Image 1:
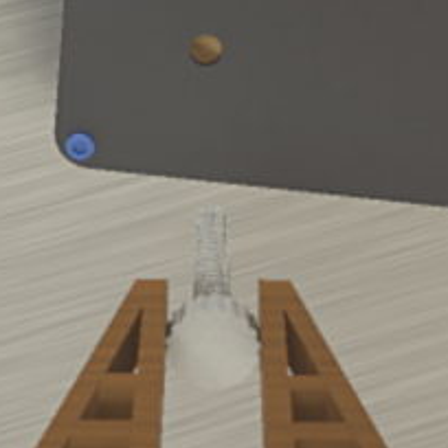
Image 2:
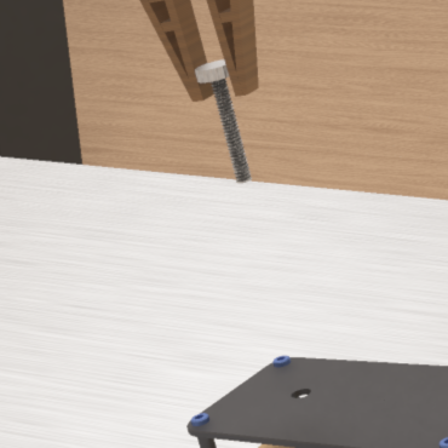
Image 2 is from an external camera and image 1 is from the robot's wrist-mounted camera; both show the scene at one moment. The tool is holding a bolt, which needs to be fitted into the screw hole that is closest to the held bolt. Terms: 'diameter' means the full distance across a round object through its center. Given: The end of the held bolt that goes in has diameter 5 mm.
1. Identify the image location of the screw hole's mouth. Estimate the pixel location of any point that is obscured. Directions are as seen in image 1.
(205, 50)

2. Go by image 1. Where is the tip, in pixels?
(210, 219)

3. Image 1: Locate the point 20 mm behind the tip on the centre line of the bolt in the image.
(211, 286)

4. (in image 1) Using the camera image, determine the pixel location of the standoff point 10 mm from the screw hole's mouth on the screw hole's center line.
(205, 70)

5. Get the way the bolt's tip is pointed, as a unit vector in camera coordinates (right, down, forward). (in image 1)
[0.01, -0.41, 0.91]

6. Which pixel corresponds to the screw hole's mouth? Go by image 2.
(301, 393)

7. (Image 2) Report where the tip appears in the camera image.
(244, 181)

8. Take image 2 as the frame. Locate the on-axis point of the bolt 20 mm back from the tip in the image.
(227, 117)

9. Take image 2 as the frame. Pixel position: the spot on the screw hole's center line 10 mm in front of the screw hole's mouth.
(292, 363)

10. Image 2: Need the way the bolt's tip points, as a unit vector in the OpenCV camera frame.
[0.25, 0.95, 0.19]

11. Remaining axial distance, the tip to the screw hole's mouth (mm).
69.4 mm

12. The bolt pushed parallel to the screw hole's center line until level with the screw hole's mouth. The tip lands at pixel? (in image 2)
(304, 392)

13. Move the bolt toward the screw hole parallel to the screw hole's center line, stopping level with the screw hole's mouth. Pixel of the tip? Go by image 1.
(212, 49)

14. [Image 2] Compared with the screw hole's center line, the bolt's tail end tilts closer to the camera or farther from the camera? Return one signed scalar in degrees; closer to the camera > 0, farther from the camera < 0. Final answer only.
-1

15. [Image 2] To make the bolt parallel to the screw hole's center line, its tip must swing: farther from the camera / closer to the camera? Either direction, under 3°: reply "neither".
neither
